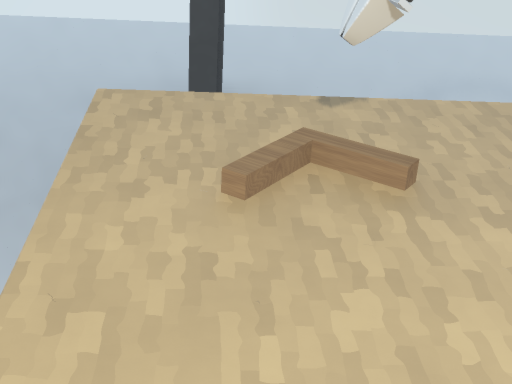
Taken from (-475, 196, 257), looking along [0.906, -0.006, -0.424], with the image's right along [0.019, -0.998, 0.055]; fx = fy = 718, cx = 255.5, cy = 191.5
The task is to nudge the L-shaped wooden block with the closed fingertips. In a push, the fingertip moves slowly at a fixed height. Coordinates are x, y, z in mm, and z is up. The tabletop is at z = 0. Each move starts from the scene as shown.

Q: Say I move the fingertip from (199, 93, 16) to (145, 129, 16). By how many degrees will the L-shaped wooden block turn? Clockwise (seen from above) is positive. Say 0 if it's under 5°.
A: 0

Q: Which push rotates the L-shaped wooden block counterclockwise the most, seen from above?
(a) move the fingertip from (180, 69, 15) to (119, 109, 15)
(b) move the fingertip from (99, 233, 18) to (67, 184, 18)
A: (b)
